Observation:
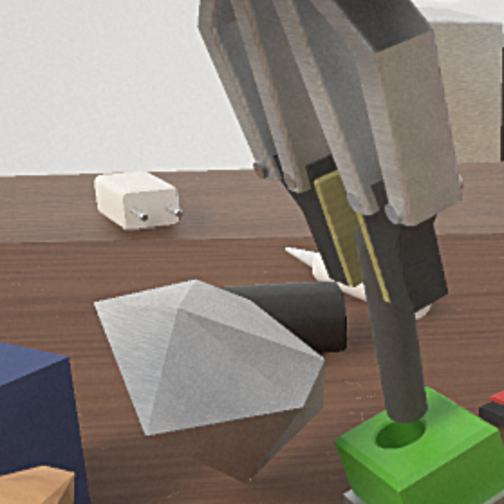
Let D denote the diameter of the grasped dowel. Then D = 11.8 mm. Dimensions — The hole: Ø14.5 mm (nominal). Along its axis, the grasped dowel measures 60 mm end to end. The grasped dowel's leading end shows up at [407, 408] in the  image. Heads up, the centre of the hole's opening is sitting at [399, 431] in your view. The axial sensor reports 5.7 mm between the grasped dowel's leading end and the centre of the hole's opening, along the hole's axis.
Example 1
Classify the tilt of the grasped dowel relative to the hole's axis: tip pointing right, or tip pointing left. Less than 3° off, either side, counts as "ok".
left
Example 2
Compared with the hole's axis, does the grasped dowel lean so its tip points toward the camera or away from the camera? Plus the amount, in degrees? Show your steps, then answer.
If it were straight, the grasped dowel would be seen about 58° from end-on
It's seen about 46° from end-on
Its rear end leans 58 - 46 = 12° toward the camera, so its tip points away from the camera
Final answer: away, 12°
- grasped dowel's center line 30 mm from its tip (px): [394, 327]
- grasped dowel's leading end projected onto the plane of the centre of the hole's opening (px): [412, 424]
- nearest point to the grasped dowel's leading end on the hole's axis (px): [394, 415]
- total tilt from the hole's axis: 13°
